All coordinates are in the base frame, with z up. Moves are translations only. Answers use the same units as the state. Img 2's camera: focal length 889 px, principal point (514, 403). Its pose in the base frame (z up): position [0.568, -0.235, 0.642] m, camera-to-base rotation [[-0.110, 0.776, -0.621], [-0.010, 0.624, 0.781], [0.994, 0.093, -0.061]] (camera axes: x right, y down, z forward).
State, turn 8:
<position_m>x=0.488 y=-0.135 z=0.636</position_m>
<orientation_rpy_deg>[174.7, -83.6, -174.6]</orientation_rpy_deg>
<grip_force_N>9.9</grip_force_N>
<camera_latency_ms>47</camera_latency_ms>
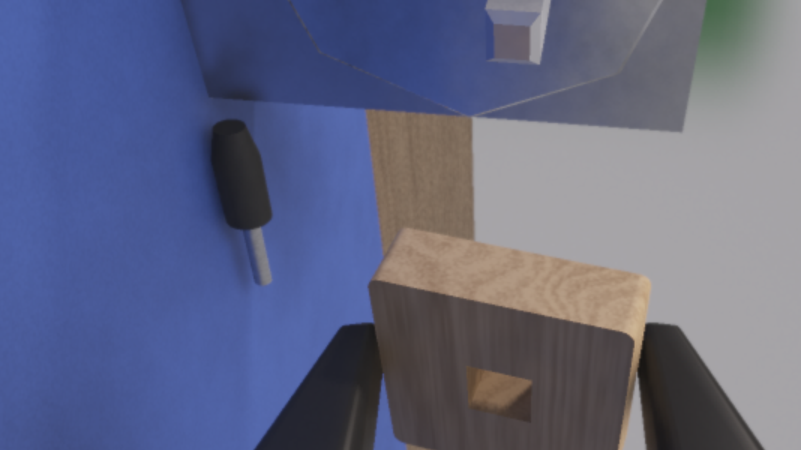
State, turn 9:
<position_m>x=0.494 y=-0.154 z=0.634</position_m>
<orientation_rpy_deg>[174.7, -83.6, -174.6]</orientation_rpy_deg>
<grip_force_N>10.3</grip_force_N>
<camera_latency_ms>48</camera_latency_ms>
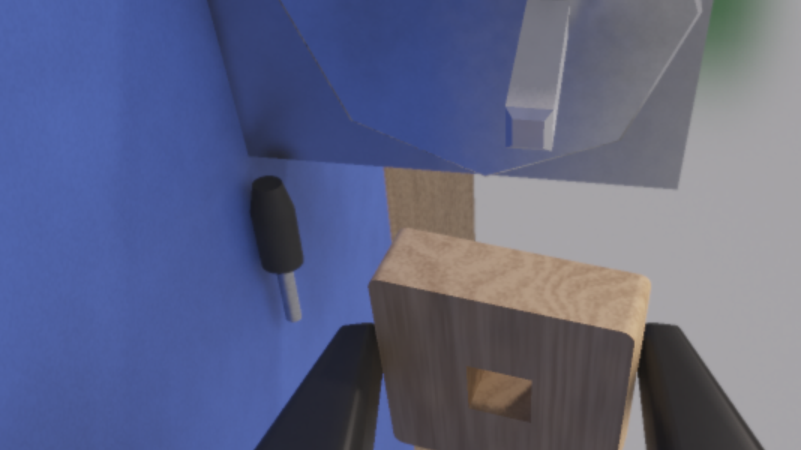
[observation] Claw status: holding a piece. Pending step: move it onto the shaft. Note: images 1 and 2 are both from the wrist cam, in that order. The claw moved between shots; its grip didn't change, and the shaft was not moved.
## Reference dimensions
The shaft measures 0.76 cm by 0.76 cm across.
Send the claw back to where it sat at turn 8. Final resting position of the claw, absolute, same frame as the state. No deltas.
x=0.488 y=-0.135 z=0.636
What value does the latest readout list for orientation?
[174.7, -83.6, -174.6]
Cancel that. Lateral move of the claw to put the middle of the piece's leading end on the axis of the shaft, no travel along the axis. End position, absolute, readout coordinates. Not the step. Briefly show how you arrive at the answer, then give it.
Now at x=0.494 y=-0.154 z=0.634
Move by x=0.000 y=0.000 z=-0.004
x: 0.494 + 0.000 = 0.494
y: -0.154 + 0.000 = -0.154
z: 0.634 - 0.004 = 0.630
So: x=0.494 y=-0.154 z=0.630
